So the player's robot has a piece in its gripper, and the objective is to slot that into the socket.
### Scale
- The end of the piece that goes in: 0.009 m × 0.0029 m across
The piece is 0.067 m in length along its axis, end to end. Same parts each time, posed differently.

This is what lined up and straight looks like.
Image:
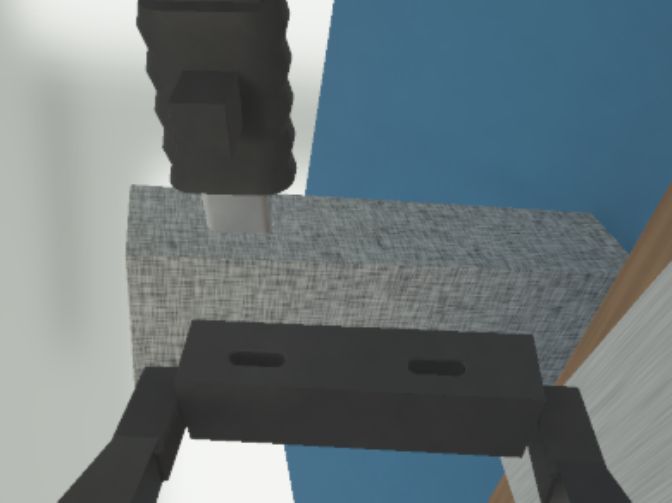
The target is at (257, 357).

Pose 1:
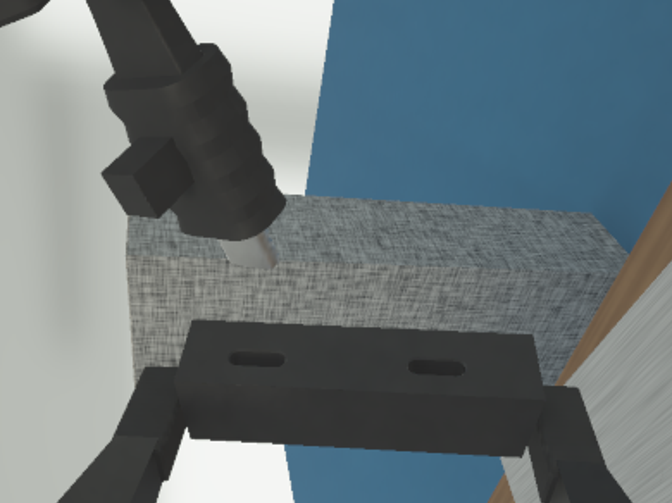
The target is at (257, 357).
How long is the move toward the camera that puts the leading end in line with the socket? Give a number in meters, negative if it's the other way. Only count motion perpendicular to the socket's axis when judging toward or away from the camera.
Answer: 0.0004

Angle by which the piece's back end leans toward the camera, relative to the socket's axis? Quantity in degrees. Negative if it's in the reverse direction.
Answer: -3

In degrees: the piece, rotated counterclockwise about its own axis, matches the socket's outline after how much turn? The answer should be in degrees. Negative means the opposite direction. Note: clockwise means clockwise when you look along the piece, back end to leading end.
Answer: 28

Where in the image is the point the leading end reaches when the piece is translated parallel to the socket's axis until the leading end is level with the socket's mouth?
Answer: (265, 355)

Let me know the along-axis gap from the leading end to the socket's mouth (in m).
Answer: 0.0197

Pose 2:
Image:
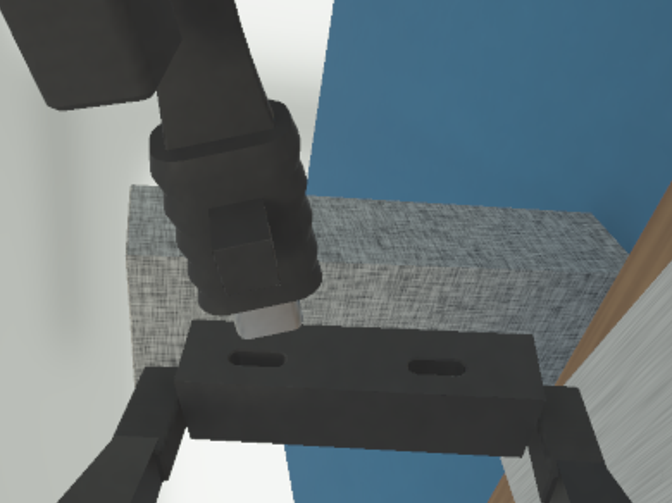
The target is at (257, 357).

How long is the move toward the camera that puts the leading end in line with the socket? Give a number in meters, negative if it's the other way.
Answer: -0.0116

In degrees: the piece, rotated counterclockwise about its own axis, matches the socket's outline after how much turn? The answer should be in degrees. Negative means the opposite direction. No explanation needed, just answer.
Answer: -14

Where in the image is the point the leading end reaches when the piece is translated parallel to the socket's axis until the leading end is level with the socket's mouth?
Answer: (279, 409)

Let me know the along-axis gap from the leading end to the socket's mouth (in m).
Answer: 0.0177

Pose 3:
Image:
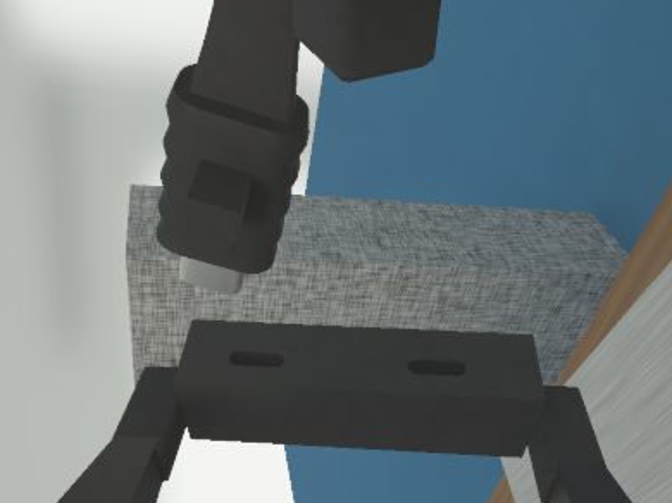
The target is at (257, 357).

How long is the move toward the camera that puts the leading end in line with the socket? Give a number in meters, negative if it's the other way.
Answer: -0.0016

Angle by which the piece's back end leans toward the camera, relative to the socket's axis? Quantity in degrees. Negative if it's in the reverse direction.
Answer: 7

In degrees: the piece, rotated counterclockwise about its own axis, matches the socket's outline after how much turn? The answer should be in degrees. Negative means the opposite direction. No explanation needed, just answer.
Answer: 1

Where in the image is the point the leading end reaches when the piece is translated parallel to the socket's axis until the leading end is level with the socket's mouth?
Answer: (226, 369)

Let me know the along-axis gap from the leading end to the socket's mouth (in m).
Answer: 0.0184

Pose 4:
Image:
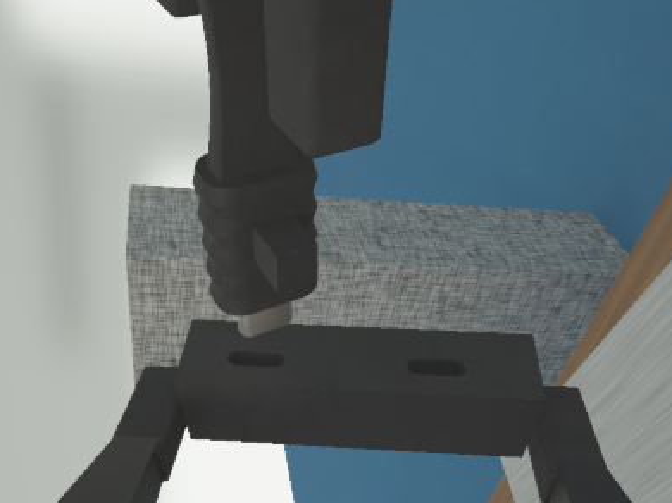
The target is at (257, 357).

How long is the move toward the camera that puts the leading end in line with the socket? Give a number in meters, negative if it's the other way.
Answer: 0.0002

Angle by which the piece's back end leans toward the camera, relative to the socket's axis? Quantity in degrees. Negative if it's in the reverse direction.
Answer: -1

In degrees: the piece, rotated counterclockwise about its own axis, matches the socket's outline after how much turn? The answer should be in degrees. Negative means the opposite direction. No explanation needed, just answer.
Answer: -32

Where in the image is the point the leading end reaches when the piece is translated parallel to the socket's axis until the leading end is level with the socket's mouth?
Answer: (269, 355)

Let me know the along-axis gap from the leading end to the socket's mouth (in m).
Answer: 0.0069

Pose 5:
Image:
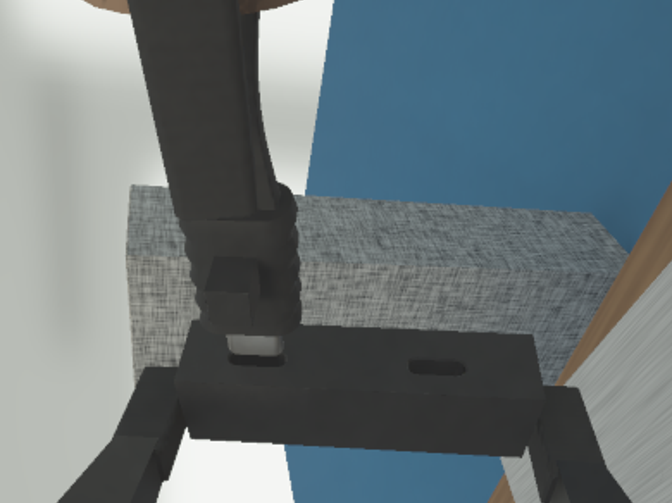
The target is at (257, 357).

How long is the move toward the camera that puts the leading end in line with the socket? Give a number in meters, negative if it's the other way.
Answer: 0.0000

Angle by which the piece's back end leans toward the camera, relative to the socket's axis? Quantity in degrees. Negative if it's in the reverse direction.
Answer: 0

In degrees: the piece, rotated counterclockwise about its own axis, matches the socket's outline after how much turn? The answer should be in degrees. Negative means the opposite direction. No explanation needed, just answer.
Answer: 0

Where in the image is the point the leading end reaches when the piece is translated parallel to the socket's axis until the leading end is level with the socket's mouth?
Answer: (257, 357)

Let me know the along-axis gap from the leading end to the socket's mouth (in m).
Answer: 0.0021

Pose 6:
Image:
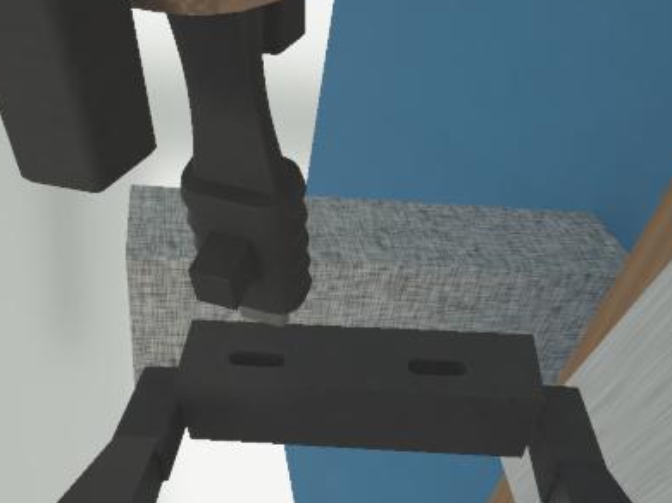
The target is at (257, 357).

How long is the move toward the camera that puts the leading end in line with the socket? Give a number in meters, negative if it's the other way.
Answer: 0.0024

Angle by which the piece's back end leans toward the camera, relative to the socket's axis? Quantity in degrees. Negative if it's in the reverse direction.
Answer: 9

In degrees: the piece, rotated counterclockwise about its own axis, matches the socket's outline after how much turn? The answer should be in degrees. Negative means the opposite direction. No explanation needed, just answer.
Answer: 15

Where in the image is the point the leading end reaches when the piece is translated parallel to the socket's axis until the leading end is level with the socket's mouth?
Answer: (267, 346)

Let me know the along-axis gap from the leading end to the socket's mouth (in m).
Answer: 0.0071

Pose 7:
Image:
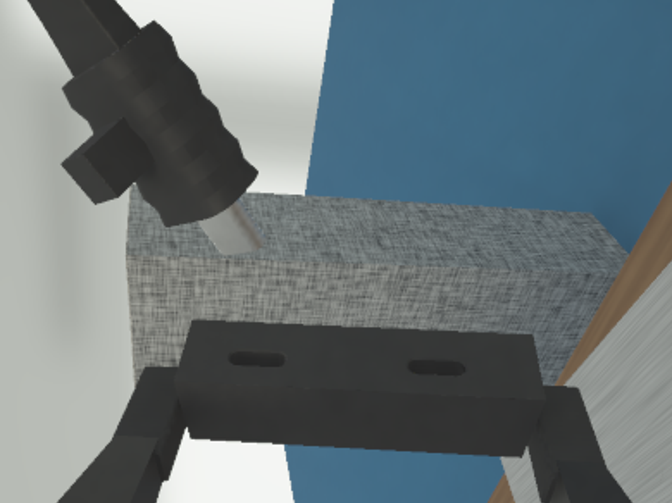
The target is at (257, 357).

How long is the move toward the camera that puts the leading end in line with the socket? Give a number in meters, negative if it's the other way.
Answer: 0.0000

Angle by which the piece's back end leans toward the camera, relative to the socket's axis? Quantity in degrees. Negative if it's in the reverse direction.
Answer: -13

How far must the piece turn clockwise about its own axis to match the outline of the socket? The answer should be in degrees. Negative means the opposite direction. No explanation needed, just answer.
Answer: -28

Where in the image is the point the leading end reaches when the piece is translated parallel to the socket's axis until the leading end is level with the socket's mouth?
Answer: (258, 357)

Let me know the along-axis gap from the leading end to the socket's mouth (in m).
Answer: 0.0224
